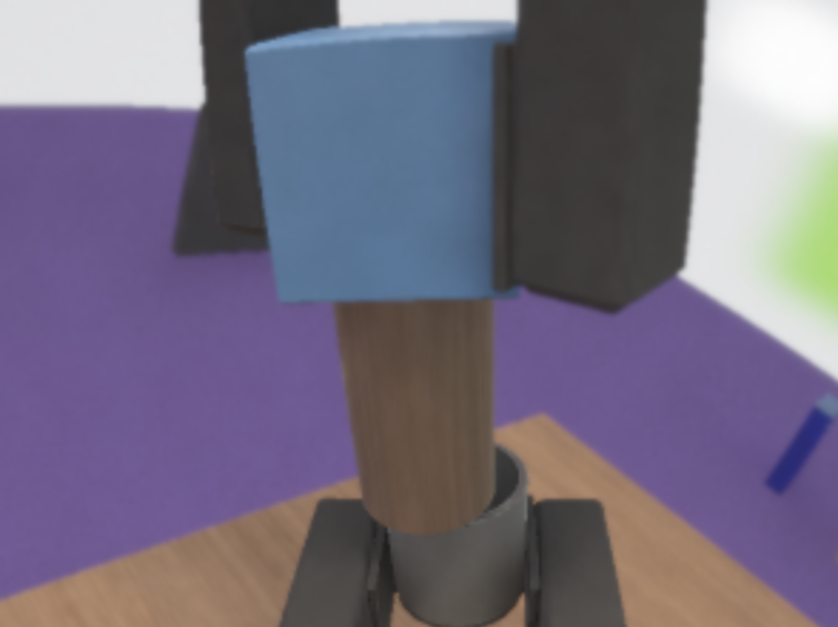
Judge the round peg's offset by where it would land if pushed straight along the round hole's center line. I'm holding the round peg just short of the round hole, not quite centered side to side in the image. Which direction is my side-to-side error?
Leftward.
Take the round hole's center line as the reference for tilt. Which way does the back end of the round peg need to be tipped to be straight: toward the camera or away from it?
The back end needs to be tipped away from the camera.
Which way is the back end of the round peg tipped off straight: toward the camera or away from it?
The back end is tipped toward the camera.
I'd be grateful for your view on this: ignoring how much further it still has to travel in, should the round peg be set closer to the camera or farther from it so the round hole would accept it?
farther
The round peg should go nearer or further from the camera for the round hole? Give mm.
Further, 6.3 mm.
